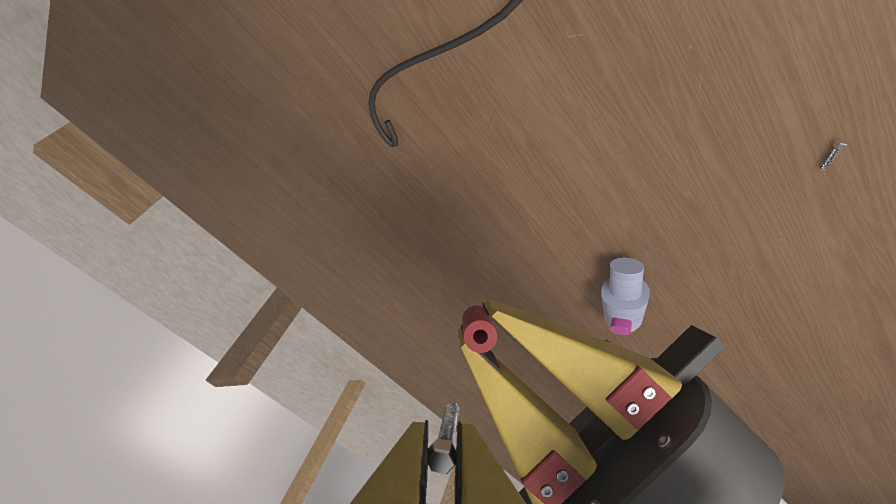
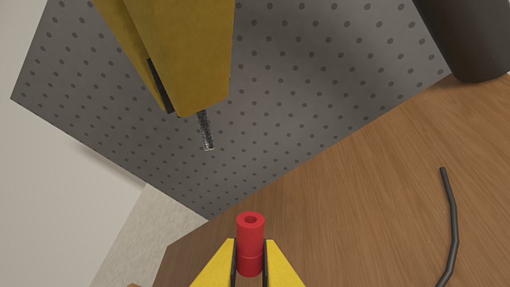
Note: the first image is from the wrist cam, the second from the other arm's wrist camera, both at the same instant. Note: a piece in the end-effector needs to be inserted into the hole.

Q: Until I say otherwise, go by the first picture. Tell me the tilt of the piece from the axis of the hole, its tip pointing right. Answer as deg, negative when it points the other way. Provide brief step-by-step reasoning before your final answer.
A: Tip at (452, 408)
20 mm back along its center line: (441, 457)
If it were straight, that would be at (453, 446)
The difference has a component of 13.1 px left
At about 4.33 px/mm, that's 13.1 / 4.33 = 3.0 mm
Its tail end leans asin(3.0 / 20) = 9° that way, so its tip points right
Final answer: 9
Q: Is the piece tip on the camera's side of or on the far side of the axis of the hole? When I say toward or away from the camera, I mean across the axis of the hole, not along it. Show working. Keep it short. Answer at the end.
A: The first picture: tip at (452, 408), hole at (480, 336)
The second picture: tip at (209, 148), hole at (250, 219)
Let g be the gap along the axis, d the offset away from the first picture's camera, and s the offset to the right in the first picture
s ≈ -10.7 mm
In the first picture it looks 17.1 mm out along the axis: 0.28 g + 0.95 d + 0.12 s = 17.1
In the second picture it looks 23.8 mm out along the axis: 0.82 g - 0.43 d - 0.37 s = 23.8
Solving: g = 29.7 mm, d = 10.6 mm
Final answer: far side
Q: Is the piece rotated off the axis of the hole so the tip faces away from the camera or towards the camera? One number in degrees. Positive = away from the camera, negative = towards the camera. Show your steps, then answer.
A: If it were straight, the piece would be seen about 25° from end-on
It's seen about 33° from end-on
Its tail end leans 33 - 25 = 8° away from the camera, so its tip points towards the camera
Final answer: -8
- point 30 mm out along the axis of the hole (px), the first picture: (487, 368)
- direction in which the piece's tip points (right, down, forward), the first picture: [0.15, -0.23, 0.96]
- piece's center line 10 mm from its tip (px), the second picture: (203, 121)
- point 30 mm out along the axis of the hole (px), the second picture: (251, 147)
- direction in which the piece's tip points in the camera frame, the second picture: [0.17, 0.94, 0.30]
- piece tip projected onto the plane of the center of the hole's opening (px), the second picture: (212, 220)
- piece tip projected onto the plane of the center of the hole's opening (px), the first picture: (452, 369)
